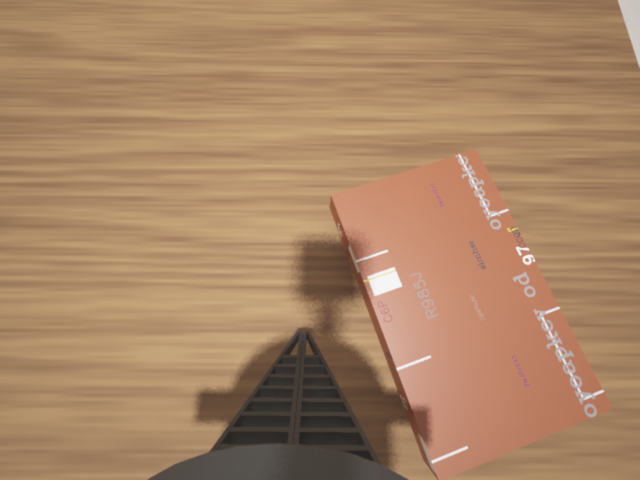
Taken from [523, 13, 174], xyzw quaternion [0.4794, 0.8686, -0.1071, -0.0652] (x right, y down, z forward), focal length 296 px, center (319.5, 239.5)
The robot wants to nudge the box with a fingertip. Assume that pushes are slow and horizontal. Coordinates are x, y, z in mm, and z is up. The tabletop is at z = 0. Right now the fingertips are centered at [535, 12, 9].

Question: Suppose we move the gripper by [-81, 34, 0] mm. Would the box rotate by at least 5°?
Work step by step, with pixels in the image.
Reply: The push goes from [303, 334] to [428, 241].
In the image, it goes mostly right.
The center of mass is at [451, 294].
The push's line passes above the center of mass.
Pushing right, above the center of mass, turns it clockwise.
Answer: Yes.

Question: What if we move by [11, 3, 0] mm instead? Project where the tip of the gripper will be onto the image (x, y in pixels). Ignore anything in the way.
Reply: [295, 356]
